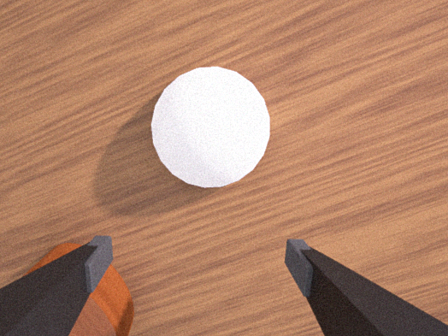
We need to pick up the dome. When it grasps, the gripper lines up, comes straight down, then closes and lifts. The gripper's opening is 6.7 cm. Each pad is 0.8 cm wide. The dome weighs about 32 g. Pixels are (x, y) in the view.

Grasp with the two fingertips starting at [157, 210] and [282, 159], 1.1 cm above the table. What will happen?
A finger catches its edge, and pushes it aside.
